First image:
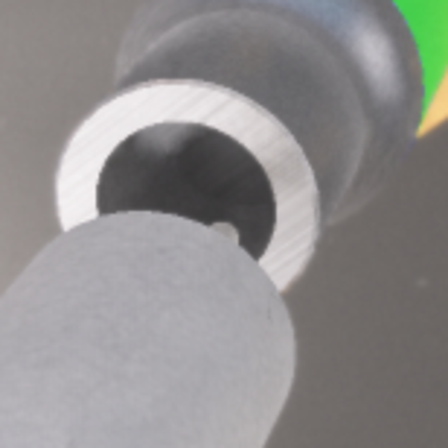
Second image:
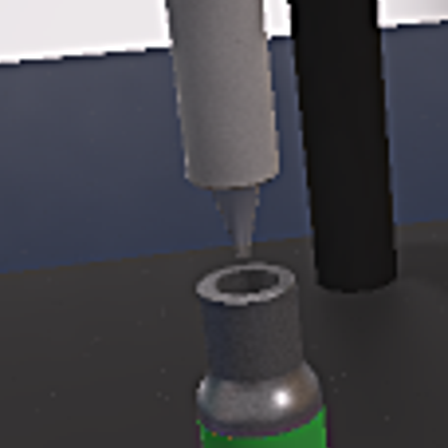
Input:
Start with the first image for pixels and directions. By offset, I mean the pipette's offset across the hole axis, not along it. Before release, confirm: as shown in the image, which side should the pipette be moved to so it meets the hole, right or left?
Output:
Left

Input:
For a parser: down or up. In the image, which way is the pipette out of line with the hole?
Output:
down

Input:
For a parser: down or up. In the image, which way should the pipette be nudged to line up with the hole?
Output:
up
